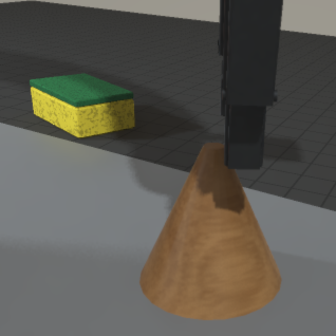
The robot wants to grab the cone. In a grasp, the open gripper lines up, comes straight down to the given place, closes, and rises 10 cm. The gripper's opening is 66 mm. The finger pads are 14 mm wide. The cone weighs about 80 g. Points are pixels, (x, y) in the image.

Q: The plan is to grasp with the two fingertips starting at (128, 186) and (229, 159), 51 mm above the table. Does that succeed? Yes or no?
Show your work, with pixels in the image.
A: Way in: clear.
Between the pads: nothing. They close 8 mm to the side of it.
Answer: No
